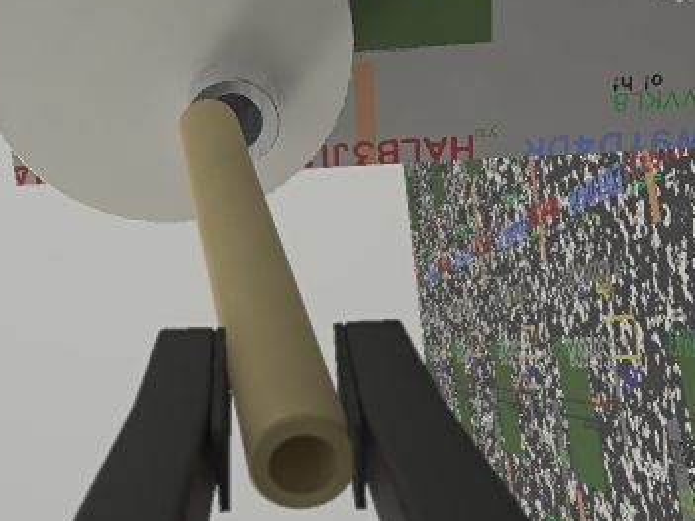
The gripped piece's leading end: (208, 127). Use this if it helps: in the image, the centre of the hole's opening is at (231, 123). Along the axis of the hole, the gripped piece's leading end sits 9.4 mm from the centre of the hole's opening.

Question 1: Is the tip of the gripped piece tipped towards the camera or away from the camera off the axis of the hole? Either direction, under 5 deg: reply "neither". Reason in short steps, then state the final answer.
Tip at (208, 127)
50 mm back along its center line: (238, 235)
If it were straight, that would be at (202, 247)
The difference has a component of 12.3 px towards the camera
At about 5.43 px/mm, that's 12.3 / 5.43 = 2.3 mm
Its tail end leans asin(2.3 / 50) = 3° that way, so its tip points away from the camera
Answer: neither

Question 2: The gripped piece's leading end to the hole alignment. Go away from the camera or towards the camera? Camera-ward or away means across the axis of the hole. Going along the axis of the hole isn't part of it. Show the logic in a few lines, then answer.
Tip at (208, 127), hole at (231, 123)
Gap along the axis ≈ 9.4 mm
Pushed straight in, it lands at (209, 110)
Its miss has a component of 12.5 px towards the camera
Scale that way ≈ 4.27 px/mm
Offset = 12.5 / 4.27 = 2.9 mm
Answer: Away
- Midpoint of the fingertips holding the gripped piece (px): (281, 360)
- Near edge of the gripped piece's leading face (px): (208, 99)
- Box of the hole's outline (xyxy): [200, 94, 263, 152]
